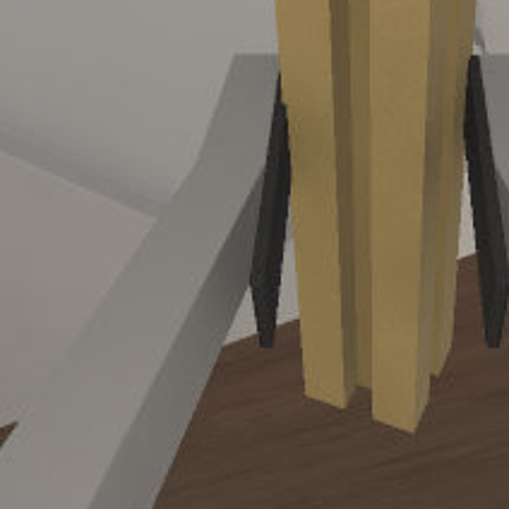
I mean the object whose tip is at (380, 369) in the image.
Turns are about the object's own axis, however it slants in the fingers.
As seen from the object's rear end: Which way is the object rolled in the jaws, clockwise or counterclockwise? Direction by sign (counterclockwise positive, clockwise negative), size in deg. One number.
-22

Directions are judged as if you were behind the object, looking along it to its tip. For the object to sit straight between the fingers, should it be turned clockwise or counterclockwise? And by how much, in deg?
counterclockwise, 22 degrees

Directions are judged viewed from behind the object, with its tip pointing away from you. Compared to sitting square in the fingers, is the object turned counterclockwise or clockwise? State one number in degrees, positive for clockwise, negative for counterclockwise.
+22

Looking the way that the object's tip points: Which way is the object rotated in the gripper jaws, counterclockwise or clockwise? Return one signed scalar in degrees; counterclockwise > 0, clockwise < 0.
-22

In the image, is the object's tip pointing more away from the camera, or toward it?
away
